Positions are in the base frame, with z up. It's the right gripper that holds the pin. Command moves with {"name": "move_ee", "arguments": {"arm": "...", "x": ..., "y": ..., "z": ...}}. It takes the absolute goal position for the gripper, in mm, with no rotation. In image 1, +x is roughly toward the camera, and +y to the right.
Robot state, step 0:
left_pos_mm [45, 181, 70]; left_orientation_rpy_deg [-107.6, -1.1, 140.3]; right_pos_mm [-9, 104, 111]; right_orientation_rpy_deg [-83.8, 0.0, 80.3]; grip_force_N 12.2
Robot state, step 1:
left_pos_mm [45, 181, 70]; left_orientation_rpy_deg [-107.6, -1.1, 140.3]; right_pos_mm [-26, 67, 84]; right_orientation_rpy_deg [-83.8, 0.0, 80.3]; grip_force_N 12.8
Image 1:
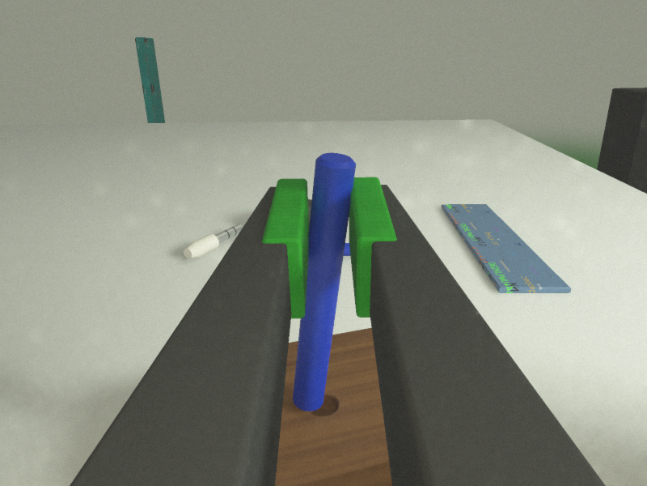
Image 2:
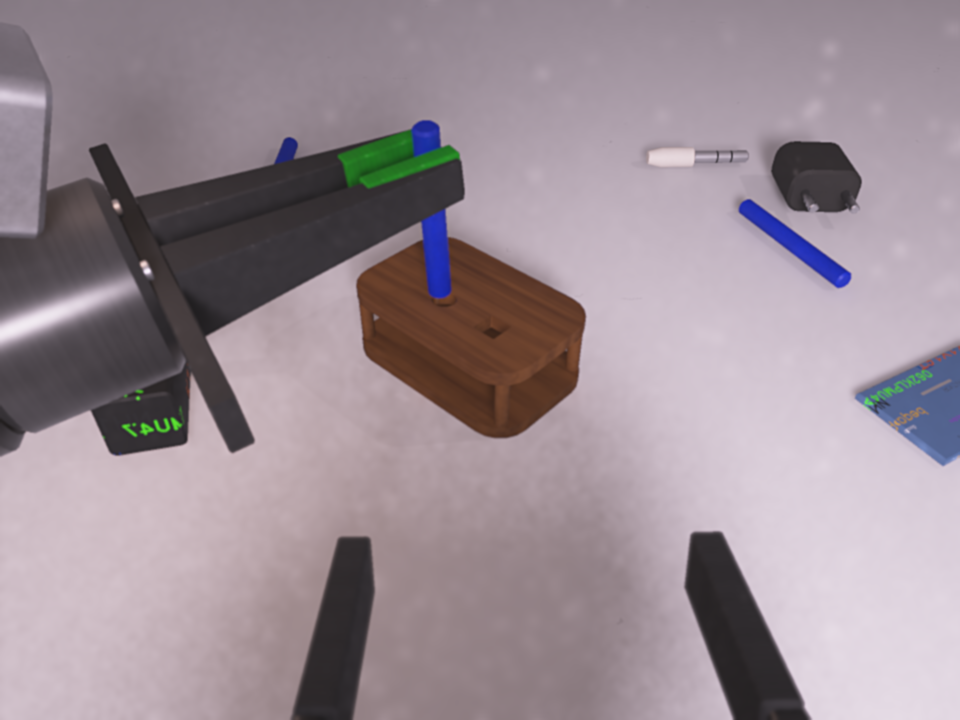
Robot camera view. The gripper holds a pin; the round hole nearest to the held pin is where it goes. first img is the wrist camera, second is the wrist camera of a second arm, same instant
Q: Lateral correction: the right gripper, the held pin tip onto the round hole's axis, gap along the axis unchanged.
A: {"name": "move_ee", "arguments": {"arm": "right", "x": -25, "y": 71, "z": 84}}
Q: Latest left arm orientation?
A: [-107.6, -1.1, 140.3]
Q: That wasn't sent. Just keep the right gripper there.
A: {"name": "move_ee", "arguments": {"arm": "right", "x": -26, "y": 67, "z": 84}}
